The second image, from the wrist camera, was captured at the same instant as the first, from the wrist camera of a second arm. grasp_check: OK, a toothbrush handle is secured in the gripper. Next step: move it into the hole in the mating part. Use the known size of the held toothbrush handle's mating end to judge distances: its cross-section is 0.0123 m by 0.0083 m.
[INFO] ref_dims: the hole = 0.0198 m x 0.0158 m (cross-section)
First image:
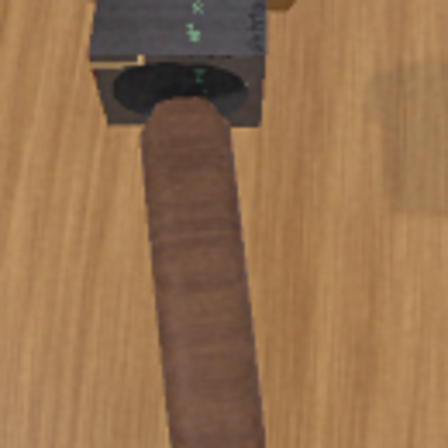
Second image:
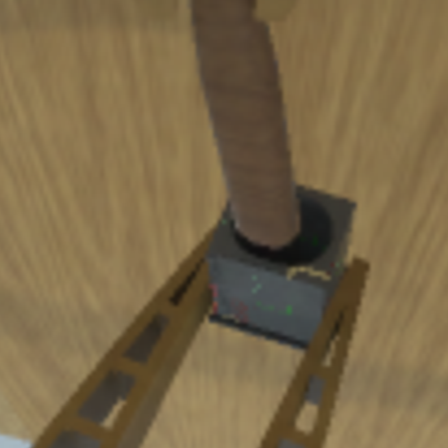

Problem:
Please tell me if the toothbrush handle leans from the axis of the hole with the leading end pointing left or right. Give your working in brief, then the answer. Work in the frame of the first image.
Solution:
Leading end at (182, 105)
30 mm back along its center line: (204, 320)
If it were straight, that would be at (168, 315)
The difference has a component of 37.8 px right
At about 7.91 px/mm, that's 37.8 / 7.91 = 4.8 mm
Its tail end leans asin(4.8 / 30) = 9° that way, so its leading end points left
Answer: left

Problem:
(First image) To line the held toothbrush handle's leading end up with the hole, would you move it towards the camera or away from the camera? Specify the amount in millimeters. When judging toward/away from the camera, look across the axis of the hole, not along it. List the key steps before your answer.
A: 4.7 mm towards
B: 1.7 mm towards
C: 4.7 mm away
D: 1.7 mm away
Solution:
The first image: leading end at (182, 105), hole at (180, 92)
The second image: leading end at (269, 235), hole at (282, 226)
Let g be the gap along the axis, d the offset away from the first image's camera, and s the offset to the right in the first image
s ≈ 0.5 mm
In the first image it looks 1.8 mm out along the axis: 0.85 g + 0.52 d = 1.8
In the second image it looks -1.7 mm out along the axis: 0.42 g + 0.84 d + 0.36 s = -1.7
Solving: g = 5.0 mm, d = -4.7 mm
Answer: C

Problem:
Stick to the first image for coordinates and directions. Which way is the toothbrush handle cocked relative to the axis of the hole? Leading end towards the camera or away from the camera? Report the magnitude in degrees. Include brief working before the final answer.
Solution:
If it were straight, the toothbrush handle would be seen about 59° from end-on
It's seen about 66° from end-on
Its tail end leans 66 - 59 = 7° away from the camera, so its leading end points towards the camera
Answer: 7° towards

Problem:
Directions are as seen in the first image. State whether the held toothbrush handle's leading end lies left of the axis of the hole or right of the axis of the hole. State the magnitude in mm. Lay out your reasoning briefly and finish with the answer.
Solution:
Leading end at (182, 105), hole at (180, 92)
Gap along the axis ≈ 5.0 mm
Pushed straight in, it lands at (184, 75)
Its miss has a component of 3.3 px right
Scale that way ≈ 7.1 px/mm
Offset = 3.3 / 7.1 = 0.5 mm
Answer: 0.5 mm right

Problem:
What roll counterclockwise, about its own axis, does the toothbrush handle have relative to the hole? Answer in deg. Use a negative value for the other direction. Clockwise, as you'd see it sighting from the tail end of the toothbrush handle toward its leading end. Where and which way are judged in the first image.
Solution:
-3

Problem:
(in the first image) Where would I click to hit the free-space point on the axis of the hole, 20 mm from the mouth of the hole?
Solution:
(170, 218)

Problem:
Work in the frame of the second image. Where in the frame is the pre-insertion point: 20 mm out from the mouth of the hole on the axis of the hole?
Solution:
(283, 180)

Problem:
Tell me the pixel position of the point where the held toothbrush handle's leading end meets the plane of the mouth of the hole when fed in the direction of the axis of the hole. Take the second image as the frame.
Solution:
(269, 245)
